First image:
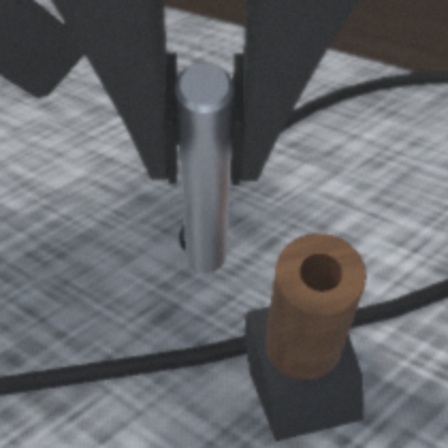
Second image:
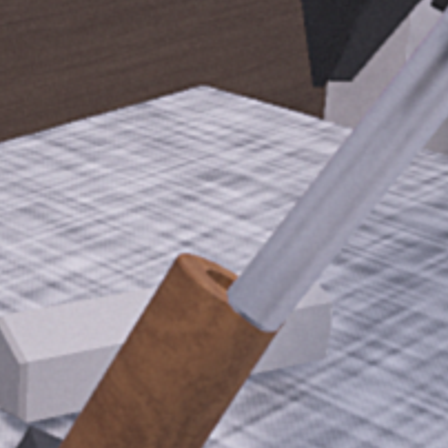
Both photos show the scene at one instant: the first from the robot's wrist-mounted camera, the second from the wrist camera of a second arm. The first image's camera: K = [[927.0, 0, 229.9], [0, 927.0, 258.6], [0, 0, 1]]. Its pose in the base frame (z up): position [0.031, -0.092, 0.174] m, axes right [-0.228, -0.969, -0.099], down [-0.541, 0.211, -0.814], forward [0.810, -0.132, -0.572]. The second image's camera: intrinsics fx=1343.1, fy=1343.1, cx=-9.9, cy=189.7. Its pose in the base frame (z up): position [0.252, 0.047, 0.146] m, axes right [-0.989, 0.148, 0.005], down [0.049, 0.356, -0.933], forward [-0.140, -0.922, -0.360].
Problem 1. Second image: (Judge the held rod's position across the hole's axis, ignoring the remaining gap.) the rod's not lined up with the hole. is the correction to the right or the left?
to the left
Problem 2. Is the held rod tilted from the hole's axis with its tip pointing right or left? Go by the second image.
Left
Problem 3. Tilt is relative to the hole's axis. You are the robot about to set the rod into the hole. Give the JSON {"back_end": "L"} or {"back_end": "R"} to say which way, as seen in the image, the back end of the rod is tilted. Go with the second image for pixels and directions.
{"back_end": "R"}
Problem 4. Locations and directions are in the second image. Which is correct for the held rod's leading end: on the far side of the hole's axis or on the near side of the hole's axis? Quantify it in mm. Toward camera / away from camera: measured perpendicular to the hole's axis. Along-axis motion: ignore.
Near side, 24.3 mm
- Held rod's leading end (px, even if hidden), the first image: (206, 255)
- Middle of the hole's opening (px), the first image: (321, 272)
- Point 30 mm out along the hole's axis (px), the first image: (338, 200)
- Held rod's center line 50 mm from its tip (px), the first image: (205, 139)
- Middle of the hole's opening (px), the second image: (231, 286)
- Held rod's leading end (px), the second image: (248, 315)
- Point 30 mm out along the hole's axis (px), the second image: (335, 122)
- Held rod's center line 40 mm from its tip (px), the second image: (432, 80)
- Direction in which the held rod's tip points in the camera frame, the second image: [-0.56, 0.79, 0.24]
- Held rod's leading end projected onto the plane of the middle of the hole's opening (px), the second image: (236, 333)
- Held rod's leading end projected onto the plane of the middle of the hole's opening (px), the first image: (206, 262)
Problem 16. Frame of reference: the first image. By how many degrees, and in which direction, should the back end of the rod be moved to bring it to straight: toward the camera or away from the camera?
5°, away from the camera
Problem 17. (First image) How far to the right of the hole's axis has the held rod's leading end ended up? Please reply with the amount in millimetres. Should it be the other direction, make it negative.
-24.6
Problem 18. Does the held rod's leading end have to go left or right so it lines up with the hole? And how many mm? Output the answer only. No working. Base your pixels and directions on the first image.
Right, 24.6 mm
